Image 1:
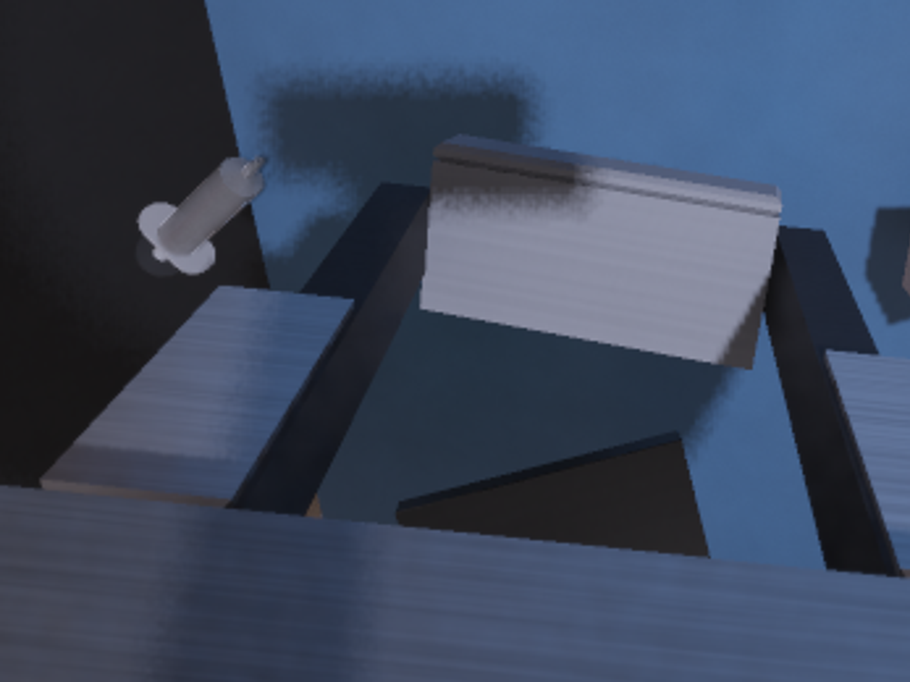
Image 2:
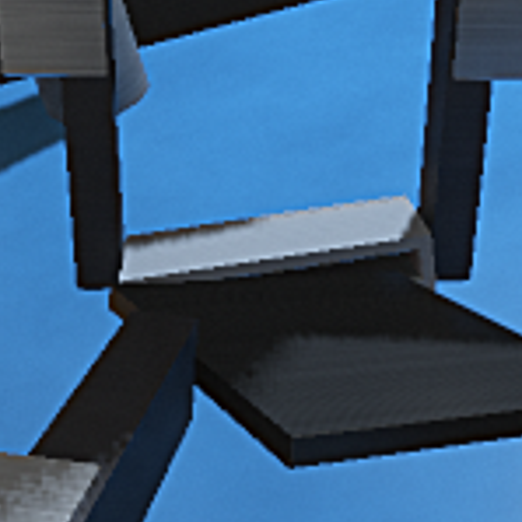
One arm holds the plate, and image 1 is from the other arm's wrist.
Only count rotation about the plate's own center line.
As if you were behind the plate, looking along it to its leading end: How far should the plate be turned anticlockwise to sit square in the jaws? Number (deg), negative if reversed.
-2
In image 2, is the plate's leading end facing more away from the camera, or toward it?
Away
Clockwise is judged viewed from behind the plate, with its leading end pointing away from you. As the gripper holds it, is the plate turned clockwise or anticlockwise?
Anticlockwise
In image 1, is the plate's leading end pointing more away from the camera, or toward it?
Toward
